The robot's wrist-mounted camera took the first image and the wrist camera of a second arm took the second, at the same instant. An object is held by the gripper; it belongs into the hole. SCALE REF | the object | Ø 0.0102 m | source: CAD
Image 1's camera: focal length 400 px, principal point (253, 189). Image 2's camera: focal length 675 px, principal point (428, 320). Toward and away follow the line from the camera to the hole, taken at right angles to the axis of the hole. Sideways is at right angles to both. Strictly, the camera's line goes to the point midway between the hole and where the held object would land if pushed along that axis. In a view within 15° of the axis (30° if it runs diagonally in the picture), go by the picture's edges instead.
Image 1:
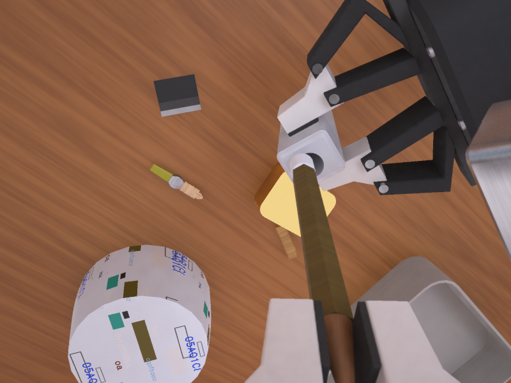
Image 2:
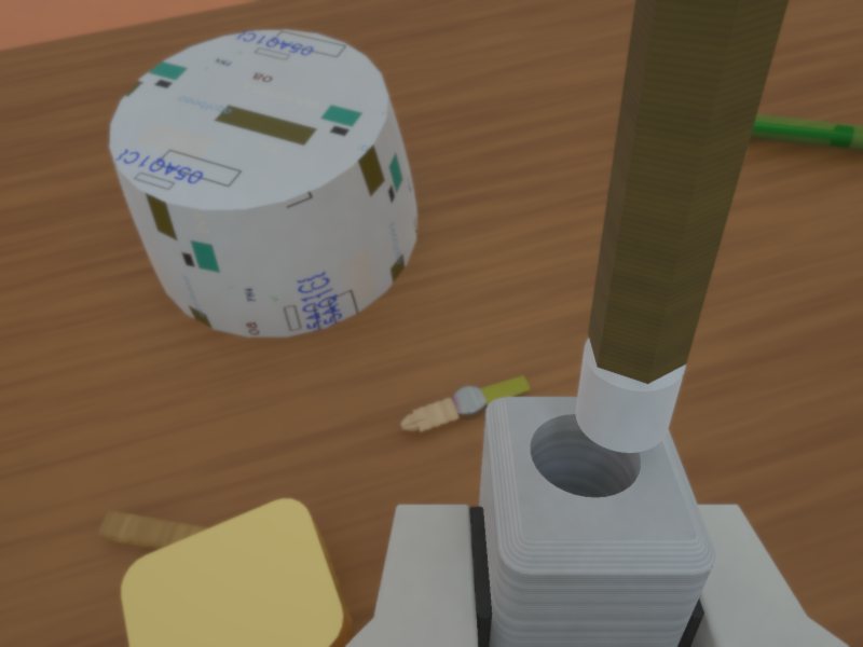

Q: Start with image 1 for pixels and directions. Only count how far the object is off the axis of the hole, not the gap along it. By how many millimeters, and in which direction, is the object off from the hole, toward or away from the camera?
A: 3 mm toward the camera

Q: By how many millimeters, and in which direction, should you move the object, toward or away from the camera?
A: 3 mm away from the camera

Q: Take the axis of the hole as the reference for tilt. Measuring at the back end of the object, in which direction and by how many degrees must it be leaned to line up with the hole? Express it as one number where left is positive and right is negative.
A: +4°

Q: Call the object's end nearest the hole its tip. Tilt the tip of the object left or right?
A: Right

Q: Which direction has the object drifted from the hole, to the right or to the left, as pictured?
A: It has drifted to the left.

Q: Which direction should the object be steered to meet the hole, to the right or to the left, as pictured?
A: It should be steered to the right.
